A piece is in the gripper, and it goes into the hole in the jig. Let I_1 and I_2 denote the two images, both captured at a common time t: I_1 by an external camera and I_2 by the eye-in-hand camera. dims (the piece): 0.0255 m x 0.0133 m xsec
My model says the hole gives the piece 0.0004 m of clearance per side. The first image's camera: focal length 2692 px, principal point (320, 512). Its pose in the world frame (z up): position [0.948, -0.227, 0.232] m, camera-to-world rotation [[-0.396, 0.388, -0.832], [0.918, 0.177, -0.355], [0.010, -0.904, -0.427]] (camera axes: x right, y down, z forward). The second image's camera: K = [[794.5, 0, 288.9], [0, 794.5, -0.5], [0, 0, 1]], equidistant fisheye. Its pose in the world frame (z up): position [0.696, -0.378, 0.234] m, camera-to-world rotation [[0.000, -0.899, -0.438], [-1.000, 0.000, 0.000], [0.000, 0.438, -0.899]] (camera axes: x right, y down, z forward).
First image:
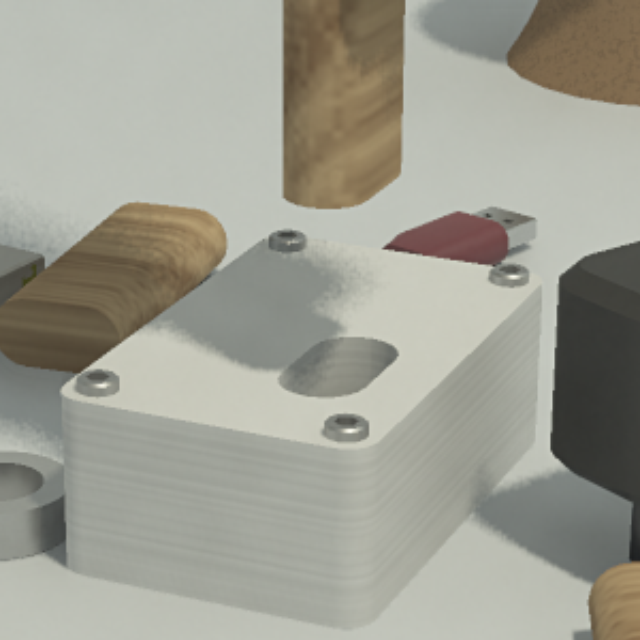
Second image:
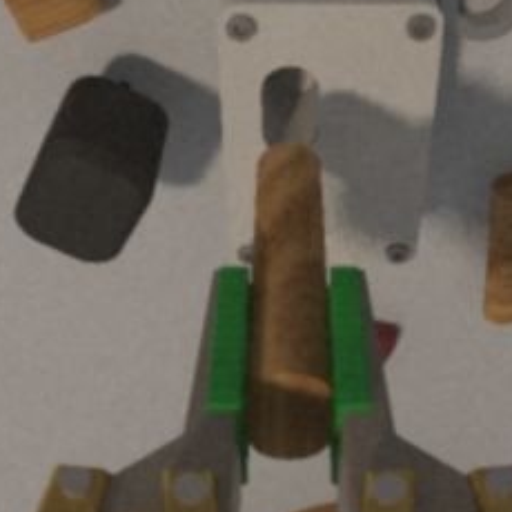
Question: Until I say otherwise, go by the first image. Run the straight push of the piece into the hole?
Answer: Yes. It's lined up and straight, so slide it straight in.

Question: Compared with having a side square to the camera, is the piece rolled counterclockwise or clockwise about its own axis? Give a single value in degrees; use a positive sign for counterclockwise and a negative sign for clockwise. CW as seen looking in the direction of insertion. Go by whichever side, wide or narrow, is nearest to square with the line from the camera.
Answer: -23
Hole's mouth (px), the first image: (338, 366)
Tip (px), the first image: (342, 183)
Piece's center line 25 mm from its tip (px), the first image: (344, 21)
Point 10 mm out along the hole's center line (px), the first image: (339, 306)
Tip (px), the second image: (289, 190)
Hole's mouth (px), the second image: (290, 112)
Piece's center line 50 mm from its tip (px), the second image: (289, 379)
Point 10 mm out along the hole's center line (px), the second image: (290, 136)
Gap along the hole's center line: 30.2 mm
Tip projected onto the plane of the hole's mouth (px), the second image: (289, 111)
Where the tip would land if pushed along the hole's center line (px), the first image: (339, 367)

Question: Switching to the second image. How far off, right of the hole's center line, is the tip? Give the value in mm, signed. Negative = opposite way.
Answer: -0.3
